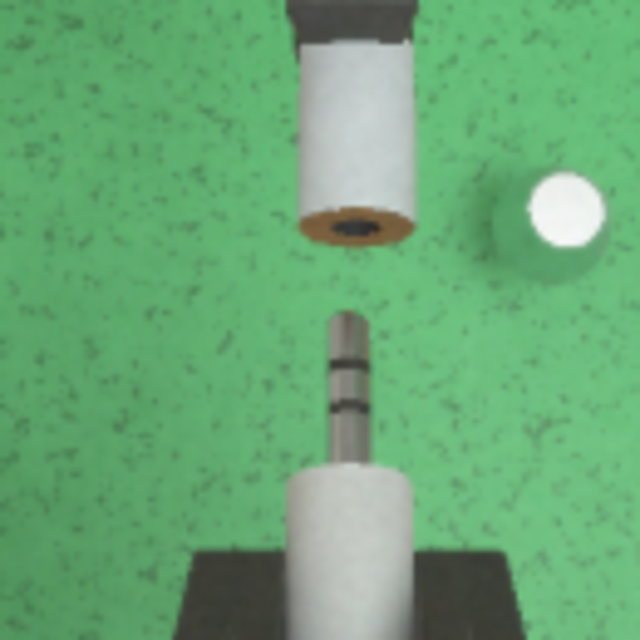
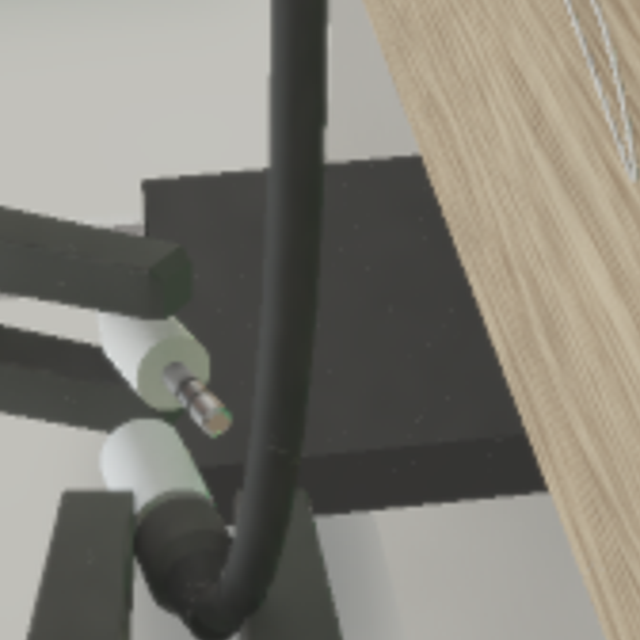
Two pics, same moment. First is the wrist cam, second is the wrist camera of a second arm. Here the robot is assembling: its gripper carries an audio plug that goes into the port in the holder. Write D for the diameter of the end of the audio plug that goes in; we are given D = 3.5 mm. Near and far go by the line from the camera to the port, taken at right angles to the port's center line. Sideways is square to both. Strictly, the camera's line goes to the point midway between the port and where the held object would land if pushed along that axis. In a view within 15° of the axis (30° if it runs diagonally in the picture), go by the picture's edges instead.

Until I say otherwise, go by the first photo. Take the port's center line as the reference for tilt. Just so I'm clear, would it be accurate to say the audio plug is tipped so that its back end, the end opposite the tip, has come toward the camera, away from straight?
Yes
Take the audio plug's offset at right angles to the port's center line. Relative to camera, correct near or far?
Near
